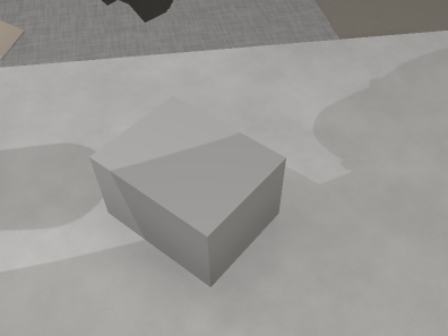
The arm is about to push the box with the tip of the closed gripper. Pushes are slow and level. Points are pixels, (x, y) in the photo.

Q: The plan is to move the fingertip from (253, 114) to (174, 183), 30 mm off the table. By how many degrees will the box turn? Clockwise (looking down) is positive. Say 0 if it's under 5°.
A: -57
